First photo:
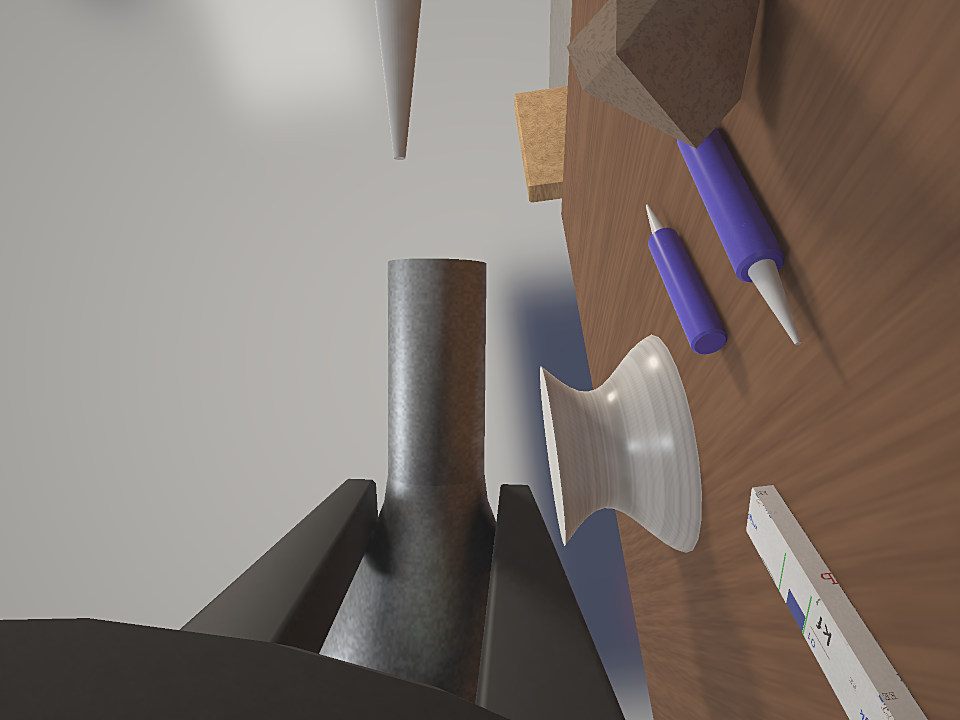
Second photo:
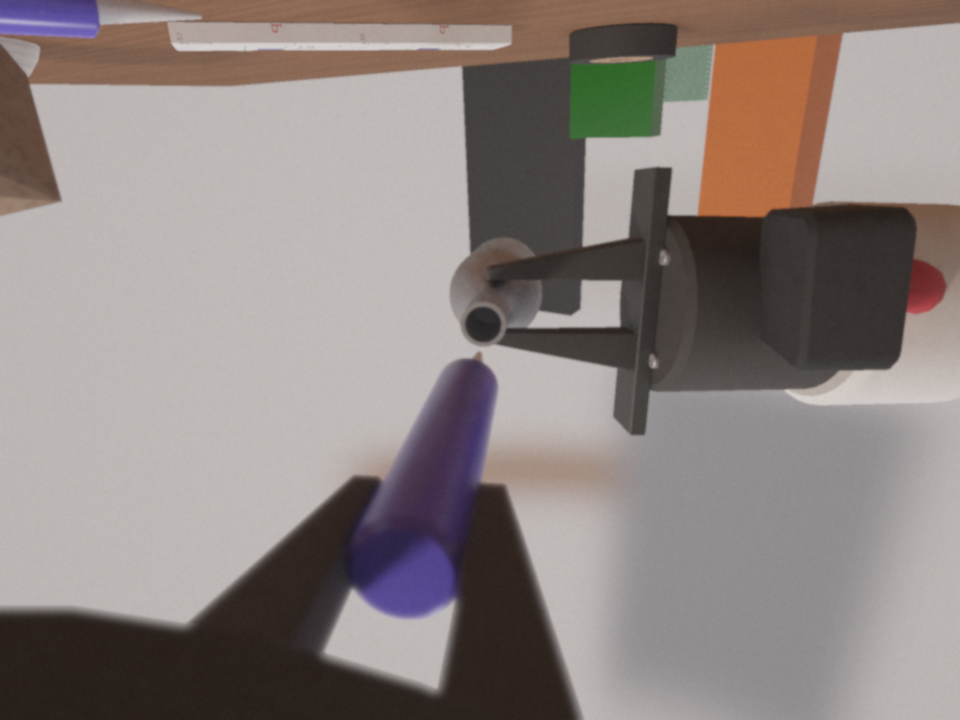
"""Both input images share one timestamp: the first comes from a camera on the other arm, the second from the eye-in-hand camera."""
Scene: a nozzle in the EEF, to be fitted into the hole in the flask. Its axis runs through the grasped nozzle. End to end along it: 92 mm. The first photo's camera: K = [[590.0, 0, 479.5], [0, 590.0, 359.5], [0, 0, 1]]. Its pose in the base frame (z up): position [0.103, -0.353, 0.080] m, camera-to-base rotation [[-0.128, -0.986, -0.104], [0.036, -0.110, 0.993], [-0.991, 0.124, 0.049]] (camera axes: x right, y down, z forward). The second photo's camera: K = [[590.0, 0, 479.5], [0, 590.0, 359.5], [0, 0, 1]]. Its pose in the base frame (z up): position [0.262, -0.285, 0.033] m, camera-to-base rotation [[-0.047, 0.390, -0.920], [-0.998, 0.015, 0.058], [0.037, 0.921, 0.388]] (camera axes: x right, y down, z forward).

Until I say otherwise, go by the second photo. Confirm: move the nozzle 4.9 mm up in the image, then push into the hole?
Yes. It's already straight, so go ahead.
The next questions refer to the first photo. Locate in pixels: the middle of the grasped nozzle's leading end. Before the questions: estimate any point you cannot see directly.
[399, 158]
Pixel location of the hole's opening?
[437, 263]
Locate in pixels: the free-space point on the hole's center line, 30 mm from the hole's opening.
[438, 22]
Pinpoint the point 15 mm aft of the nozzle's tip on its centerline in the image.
[398, 37]
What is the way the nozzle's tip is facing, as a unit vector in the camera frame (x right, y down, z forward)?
[0.00, 1.00, 0.07]
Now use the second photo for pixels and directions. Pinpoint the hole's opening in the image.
[483, 324]
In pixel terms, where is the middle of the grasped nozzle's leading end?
[479, 353]
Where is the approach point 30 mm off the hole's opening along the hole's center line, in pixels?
[472, 351]
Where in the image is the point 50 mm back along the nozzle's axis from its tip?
[453, 428]
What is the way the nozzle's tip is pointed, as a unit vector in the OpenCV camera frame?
[0.09, -0.27, 0.96]
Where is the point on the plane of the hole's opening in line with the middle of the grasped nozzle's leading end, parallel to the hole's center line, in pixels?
[483, 342]
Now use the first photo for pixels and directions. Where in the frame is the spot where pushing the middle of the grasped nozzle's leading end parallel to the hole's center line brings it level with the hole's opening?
[399, 262]
